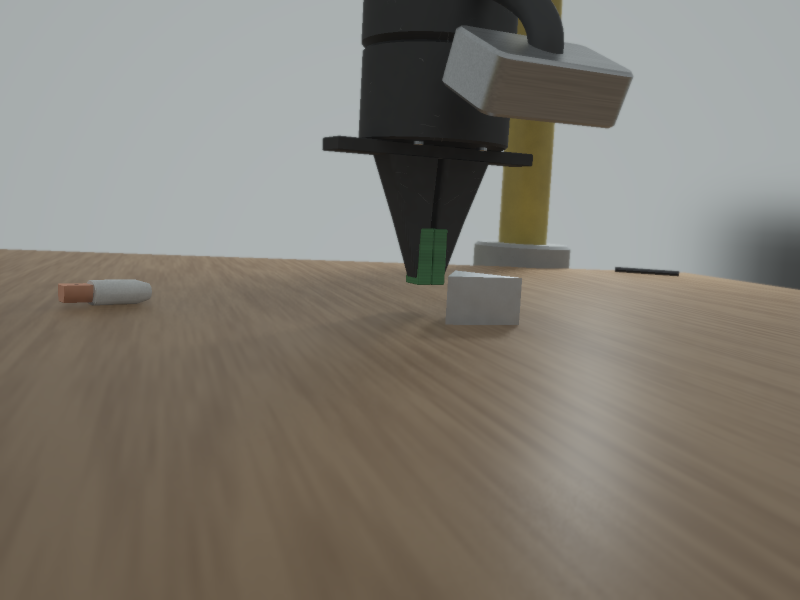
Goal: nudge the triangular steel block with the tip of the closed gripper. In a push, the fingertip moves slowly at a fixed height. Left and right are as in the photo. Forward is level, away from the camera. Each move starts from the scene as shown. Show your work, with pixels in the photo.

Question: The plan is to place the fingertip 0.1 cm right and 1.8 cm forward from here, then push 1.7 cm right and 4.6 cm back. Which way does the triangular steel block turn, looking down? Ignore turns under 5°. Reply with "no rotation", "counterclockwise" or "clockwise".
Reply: Center of mass: (473, 298)
Path: (425, 280) to (466, 291)
Looking along the push, its line passes 0.1 cm right of the center of mass.
That leaves almost no lever to turn it.
Answer: no rotation

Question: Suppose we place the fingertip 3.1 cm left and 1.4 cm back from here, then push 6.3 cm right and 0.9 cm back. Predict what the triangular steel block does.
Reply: Center of mass: (473, 298)
Path: (358, 283) to (495, 292)
Looking along the push, its line passes 1.3 cm left of the center of mass.
Pushing on the left turns it clockwise.
Answer: It slides, and turns clockwise by about 65° (seen from above).

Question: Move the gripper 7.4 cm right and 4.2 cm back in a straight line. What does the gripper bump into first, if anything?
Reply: Path of the gripper's tip: (424, 283) to (598, 301)
Height above the table: 1.2 cm to 1.2 cm
After 1.5 cm, a finger hits the triangular steel block at (454, 287).
Answer: The triangular steel block

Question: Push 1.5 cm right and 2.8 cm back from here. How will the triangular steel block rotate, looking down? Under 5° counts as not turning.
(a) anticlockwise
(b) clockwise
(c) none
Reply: Center of mass: (473, 298)
Path: (424, 283) to (460, 291)
Looking along the push, its line passes 0.2 cm right of the center of mass.
The fingertip meets that side 53° from head-on, so it slides along it, and the force ends up left of the center of mass.
That turns it clockwise.
Answer: b

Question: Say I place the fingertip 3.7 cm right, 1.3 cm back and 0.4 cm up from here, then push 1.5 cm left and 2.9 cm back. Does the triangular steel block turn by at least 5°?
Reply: Center of mass: (473, 298)
Path: (505, 282) to (480, 286)
Looking along the push, its line passes 0.5 cm left of the center of mass.
Pushing on the left turns it clockwise.
Answer: Yes.
